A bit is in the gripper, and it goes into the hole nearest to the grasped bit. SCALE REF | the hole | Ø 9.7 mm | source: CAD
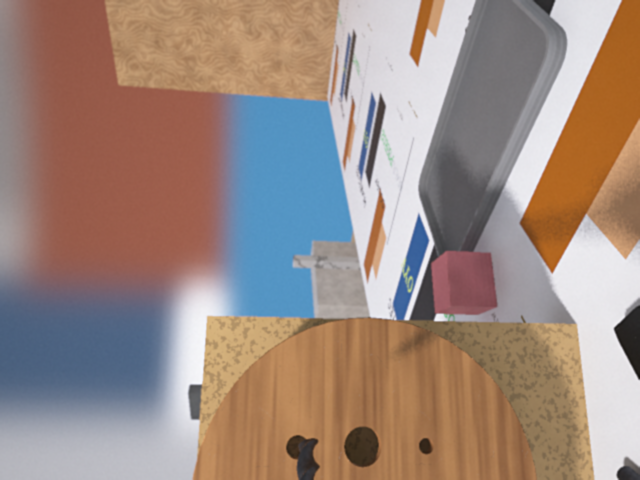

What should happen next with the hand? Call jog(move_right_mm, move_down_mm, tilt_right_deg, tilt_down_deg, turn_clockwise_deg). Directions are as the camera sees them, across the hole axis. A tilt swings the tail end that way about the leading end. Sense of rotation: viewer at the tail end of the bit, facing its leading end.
jog(-1.8, 6.4, 6, -14, 0)

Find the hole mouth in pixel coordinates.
(297, 447)

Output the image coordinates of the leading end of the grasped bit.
(308, 443)

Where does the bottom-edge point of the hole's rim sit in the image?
(297, 459)

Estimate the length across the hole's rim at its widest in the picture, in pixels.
25 px

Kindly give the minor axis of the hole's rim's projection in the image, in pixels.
23 px

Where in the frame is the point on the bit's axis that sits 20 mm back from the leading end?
(308, 470)

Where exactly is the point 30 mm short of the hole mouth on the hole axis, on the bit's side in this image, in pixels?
(303, 463)

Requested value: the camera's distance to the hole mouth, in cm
21.9 cm

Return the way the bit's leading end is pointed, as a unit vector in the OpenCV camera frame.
[-0.02, -0.01, 1.00]

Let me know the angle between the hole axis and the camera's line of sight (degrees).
11 degrees

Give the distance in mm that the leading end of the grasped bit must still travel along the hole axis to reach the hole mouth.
Unclear when looking along the axis: probably 19 to 42 mm. A side view would settle it.

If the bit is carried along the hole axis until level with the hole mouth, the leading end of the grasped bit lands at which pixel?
(301, 431)

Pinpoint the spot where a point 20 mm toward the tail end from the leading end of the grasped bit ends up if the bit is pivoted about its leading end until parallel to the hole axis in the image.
(314, 454)
